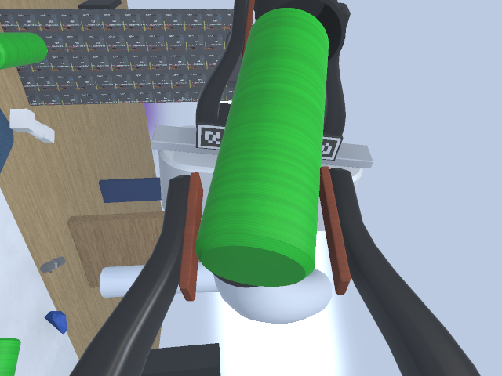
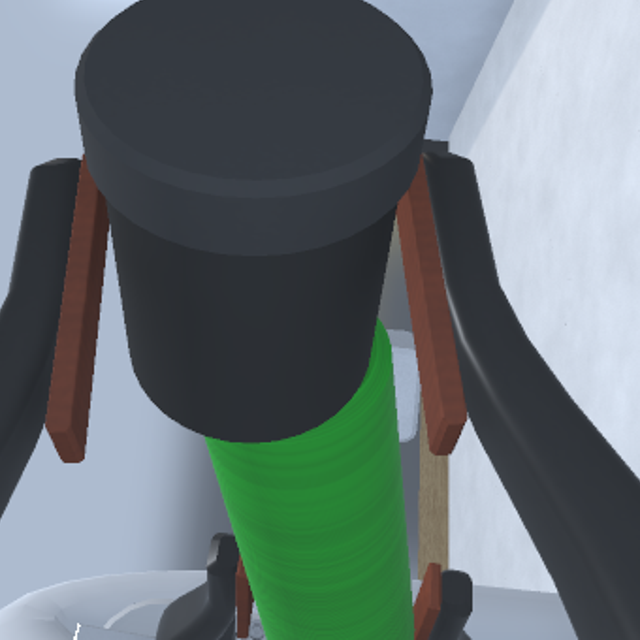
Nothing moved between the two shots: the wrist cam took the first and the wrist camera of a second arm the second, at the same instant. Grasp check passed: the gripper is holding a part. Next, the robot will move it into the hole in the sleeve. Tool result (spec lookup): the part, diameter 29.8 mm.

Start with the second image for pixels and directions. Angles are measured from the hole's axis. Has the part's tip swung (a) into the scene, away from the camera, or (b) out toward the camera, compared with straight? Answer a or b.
a
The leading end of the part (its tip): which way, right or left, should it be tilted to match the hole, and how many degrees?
Right, 10°
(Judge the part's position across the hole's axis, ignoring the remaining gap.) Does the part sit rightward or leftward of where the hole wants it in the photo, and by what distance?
Rightward, 5.2 mm
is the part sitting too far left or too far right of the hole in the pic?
too far right
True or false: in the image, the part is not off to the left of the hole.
True
